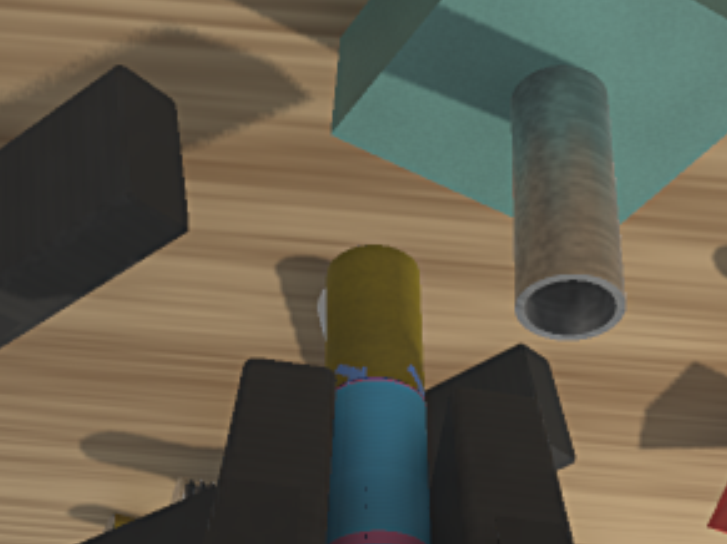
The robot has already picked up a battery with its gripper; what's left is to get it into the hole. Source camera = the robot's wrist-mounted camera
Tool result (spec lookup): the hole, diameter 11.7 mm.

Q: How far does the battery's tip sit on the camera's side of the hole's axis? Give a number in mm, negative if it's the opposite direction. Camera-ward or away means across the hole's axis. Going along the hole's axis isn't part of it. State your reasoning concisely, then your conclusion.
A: Tip at (373, 272), hole at (570, 308)
Gap along the axis ≈ 10.1 mm
Pushed straight in, it lands at (377, 206)
Its miss has a component of 101.9 px nearer to the camera
Scale that way ≈ 5.18 px/mm
Offset = 101.9 / 5.18 = 19.7 mm
Answer: 19.7
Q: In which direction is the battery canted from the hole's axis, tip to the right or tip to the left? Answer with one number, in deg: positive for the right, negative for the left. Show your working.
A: Tip at (373, 272)
30 mm back along its center line: (376, 506)
If it were straight, that would be at (357, 510)
The difference has a component of 19.3 px to the right
At about 10.16 px/mm, that's 19.3 / 10.16 = 1.9 mm
Its back end leans asin(1.9 / 30) = 4° that way, so its tip points to the left
Answer: -4
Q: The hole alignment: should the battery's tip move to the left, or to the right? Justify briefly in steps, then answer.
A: Tip at (373, 272), hole at (570, 308)
Gap along the axis ≈ 10.1 mm
Pushed straight in, it lands at (377, 206)
Its miss has a component of 192.5 px to the left
Scale that way ≈ 8.17 px/mm
Offset = 192.5 / 8.17 = 23.6 mm
Answer: right
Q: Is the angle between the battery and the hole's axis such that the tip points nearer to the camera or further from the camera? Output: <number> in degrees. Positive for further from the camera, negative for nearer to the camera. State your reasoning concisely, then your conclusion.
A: Tip at (373, 272)
30 mm back along its center line: (376, 506)
If it were straight, that would be at (357, 510)
The difference has a component of 3.5 px nearer to the camera
At about 4.97 px/mm, that's 3.5 / 4.97 = 0.7 mm
Its back end leans asin(0.7 / 30) = 1° that way, so its tip points further from the camera
Answer: 1
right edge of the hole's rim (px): (616, 308)
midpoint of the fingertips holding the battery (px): (379, 457)
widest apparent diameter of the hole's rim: 92 px
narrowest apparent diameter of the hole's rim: 55 px
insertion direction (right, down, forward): [0.05, -0.79, 0.61]
